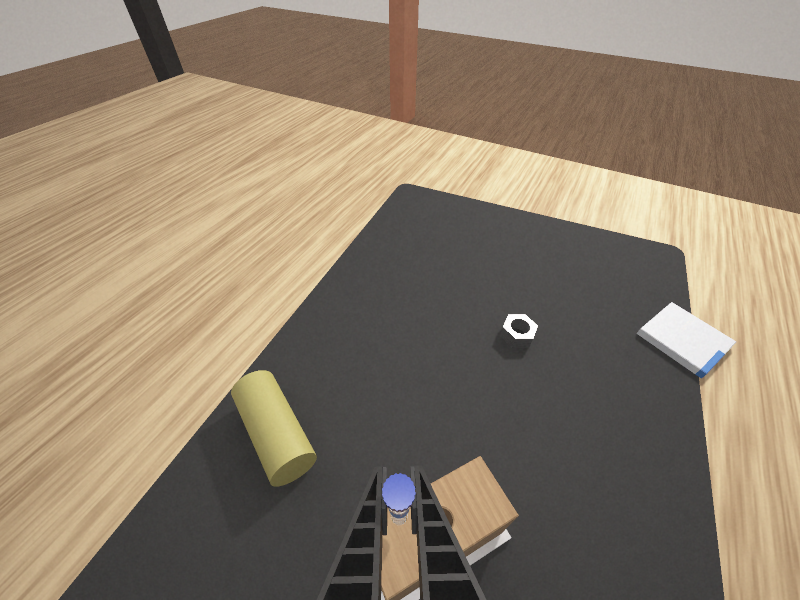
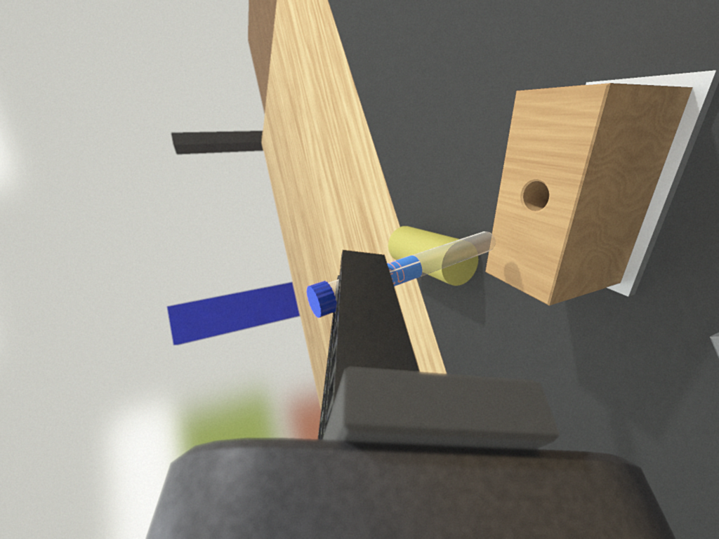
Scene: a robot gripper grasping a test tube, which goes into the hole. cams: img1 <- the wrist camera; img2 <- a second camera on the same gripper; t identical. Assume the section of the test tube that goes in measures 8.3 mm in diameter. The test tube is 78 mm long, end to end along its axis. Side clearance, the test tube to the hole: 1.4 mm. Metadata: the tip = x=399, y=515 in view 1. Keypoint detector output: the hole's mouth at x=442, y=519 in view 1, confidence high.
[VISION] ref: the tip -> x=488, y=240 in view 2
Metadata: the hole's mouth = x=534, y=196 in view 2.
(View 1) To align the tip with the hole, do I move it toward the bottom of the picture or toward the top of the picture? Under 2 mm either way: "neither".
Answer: neither
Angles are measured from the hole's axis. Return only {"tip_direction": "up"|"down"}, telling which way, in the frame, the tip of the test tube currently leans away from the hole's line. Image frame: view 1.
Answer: {"tip_direction": "up"}
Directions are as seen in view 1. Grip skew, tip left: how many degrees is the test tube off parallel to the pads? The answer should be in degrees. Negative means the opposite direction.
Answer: 0
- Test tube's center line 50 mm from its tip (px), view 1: x=398, y=502
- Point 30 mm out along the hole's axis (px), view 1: x=448, y=503
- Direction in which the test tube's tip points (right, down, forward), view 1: [0.00, 0.57, 0.82]
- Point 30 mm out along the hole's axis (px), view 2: x=471, y=204
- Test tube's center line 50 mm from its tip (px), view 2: x=388, y=275
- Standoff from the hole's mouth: 9.4 mm
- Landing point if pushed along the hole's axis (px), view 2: x=505, y=237
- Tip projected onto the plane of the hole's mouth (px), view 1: x=399, y=520
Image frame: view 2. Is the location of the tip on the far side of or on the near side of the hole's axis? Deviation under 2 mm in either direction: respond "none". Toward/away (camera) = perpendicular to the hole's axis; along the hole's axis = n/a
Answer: Far side
